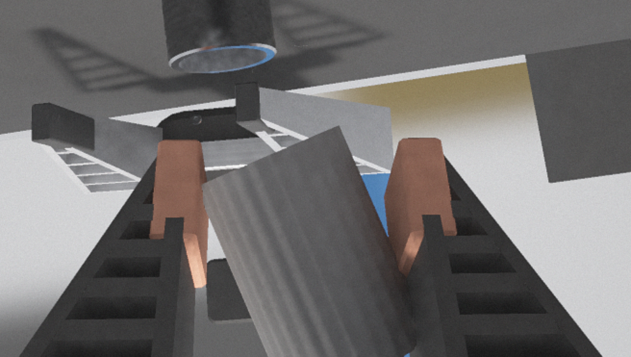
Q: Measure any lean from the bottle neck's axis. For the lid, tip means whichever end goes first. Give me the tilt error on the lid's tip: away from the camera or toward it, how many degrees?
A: Toward the camera, 4.8°
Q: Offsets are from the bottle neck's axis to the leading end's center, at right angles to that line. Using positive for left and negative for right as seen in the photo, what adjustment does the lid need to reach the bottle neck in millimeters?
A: +4.8 mm
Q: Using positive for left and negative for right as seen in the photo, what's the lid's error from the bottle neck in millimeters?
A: -4.8 mm
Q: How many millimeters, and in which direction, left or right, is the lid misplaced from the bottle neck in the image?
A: 4.8 mm, right
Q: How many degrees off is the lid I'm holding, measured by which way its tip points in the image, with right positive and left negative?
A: -15.9°
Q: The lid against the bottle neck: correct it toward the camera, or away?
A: away
